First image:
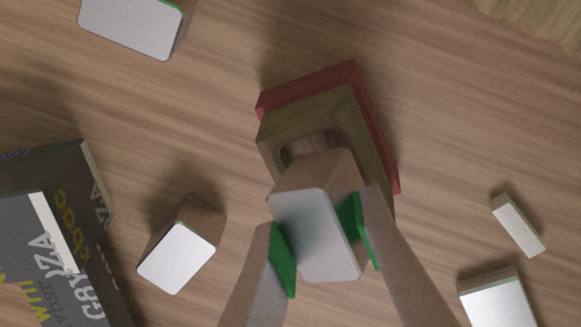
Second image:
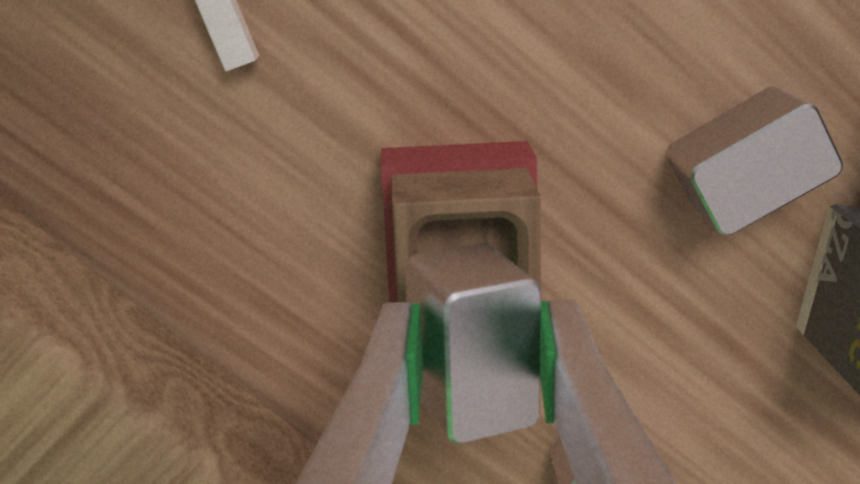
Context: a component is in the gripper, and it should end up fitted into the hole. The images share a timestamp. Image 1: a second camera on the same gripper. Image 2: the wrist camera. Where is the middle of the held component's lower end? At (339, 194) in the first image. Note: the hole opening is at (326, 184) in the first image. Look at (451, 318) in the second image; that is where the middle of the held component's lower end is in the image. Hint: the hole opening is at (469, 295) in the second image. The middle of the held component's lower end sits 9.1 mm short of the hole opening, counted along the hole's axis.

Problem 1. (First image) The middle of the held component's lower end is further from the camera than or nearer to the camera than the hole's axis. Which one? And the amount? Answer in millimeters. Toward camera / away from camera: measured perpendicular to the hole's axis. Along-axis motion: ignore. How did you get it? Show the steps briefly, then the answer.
The first image: leading end at (339, 194), hole at (326, 184)
The second image: leading end at (451, 318), hole at (469, 295)
Let g be the gap along the axis, d the offset away from the first image's camera, and s the offset to the right in the first image
s ≈ 3.7 mm
In the first image it looks 2.4 mm out along the axis: 0.5 g + 0.86 d - 0.02 s = 2.4
In the second image it looks 3.6 mm out along the axis: 0.4 g - 0.77 d - 0.5 s = 3.6
Solving: g = 9.0 mm, d = -2.4 mm
So: Nearer, 2.4 mm
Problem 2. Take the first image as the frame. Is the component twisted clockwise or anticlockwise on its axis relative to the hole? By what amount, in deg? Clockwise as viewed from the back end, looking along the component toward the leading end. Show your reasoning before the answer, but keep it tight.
Across its leading end, its midline runs from (320, 151) to (356, 233)
Matched to the hole, that would run from (320, 151) to (356, 233)
So it's rolled about 0°
So: 0°
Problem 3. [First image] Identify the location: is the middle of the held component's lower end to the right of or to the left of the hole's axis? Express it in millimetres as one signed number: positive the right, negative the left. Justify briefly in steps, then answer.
Leading end at (339, 194), hole at (326, 184)
Gap along the axis ≈ 9.1 mm
Pushed straight in, it lands at (339, 178)
Its miss has a component of 12.5 px to the right
Scale that way ≈ 3.34 px/mm
Offset = 12.5 / 3.34 = 3.7 mm
So: 3.7
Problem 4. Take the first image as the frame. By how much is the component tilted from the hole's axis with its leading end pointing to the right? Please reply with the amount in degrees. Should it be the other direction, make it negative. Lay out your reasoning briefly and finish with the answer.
Leading end at (339, 194)
20 mm back along its center line: (314, 236)
If it were straight, that would be at (337, 233)
The difference has a component of 22.6 px to the left
At about 3.82 px/mm, that's 22.6 / 3.82 = 5.9 mm
Its back end leans asin(5.9 / 20) = 17° that way, so its leading end points to the right
So: 17
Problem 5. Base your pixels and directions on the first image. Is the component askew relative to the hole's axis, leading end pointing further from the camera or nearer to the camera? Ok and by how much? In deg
Nearer, 7°
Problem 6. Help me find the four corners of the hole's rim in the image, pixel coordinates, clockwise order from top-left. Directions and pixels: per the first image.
(274, 150), (339, 128), (376, 217), (315, 235)
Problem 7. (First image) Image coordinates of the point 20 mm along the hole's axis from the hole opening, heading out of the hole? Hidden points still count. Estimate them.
(324, 221)
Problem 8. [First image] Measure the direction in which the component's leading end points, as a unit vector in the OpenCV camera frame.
[0.38, -0.53, 0.76]
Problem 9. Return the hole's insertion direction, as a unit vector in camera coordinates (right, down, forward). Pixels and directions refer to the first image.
[0.09, -0.47, 0.88]
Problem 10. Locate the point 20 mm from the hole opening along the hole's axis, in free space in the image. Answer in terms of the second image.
(478, 337)
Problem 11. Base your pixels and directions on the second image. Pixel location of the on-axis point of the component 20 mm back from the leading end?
(492, 361)
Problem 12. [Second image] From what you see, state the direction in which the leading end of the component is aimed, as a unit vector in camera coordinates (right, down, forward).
[-0.35, -0.32, 0.88]
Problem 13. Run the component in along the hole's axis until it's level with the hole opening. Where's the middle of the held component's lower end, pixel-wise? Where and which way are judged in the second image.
(448, 299)
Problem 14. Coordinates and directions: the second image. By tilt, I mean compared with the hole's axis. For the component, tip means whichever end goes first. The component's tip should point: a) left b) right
b
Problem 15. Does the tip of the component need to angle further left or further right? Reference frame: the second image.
Further right
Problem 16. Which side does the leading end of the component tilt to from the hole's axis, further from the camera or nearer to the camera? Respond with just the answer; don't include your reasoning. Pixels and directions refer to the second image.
Nearer
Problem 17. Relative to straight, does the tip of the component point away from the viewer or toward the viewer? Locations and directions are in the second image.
toward
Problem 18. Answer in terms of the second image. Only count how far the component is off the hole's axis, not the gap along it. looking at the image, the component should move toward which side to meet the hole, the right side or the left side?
the right side
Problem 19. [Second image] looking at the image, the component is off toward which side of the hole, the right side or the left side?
the left side
